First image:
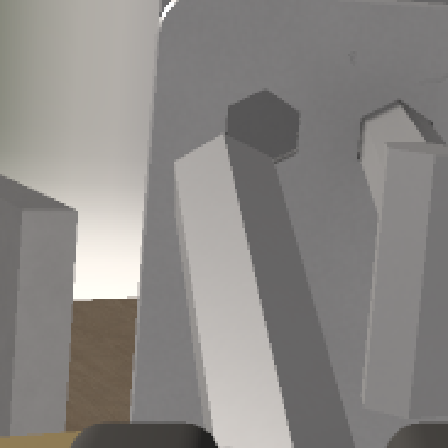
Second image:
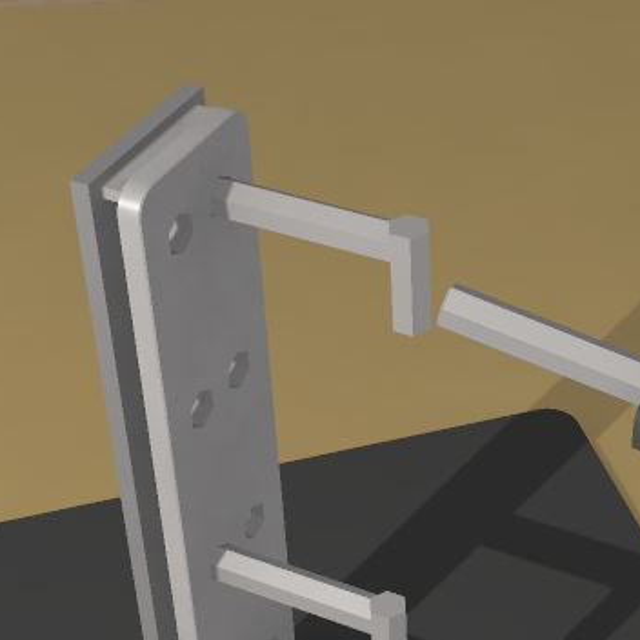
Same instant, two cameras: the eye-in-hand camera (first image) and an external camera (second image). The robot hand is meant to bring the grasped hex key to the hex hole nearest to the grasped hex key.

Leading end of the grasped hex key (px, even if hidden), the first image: (223, 183)
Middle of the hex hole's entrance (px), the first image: (262, 130)
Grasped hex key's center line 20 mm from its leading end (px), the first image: (245, 289)
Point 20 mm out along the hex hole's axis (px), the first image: (259, 149)
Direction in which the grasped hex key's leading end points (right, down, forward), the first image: [-0.08, -0.43, 0.90]
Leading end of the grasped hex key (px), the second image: (444, 303)
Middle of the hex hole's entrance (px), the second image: (181, 233)
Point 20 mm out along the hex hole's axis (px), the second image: (259, 255)
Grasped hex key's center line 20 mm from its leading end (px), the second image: (534, 339)
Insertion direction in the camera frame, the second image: [-0.89, -0.27, 0.38]
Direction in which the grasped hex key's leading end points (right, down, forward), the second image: [-0.92, -0.38, 0.10]
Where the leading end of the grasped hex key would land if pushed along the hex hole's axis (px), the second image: (174, 229)
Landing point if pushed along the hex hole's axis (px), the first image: (244, 109)
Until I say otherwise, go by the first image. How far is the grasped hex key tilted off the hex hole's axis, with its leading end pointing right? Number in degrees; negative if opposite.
-7
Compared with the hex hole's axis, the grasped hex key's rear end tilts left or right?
Right
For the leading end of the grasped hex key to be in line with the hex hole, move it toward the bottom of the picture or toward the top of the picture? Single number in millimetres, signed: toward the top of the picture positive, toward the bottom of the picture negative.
-2.7
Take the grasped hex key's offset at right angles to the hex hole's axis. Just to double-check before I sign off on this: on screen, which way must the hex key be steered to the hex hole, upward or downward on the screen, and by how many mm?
Downward, 2.7 mm
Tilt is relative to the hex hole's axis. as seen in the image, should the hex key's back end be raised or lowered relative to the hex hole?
it should be raised.
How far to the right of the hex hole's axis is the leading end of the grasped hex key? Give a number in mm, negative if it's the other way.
-2.2
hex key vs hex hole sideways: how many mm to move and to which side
2.2 mm, right
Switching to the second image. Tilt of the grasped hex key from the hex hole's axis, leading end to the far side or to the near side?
Near side
